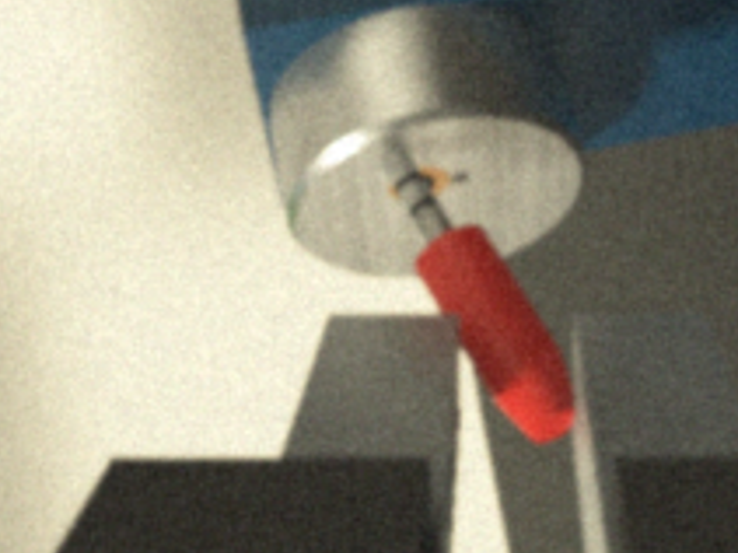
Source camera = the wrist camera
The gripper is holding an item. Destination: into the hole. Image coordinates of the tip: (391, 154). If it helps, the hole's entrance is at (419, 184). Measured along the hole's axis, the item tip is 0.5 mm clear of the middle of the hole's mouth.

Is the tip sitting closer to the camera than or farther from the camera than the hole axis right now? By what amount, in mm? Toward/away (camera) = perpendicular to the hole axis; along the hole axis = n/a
closer, 8 mm

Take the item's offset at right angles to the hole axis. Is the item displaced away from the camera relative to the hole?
No

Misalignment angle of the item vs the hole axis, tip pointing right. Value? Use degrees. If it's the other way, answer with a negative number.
-17

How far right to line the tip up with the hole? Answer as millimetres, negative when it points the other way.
+2

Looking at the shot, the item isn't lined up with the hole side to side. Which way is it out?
Left

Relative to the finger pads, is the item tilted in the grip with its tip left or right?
left

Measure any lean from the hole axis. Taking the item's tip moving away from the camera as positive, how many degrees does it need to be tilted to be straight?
2°

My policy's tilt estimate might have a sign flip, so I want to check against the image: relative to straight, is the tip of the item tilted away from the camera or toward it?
The tip is tilted toward the camera.
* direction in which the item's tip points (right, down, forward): [-0.48, -0.75, 0.45]
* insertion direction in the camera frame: [-0.21, -0.83, 0.52]
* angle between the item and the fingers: 53 degrees
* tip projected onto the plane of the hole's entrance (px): (390, 150)
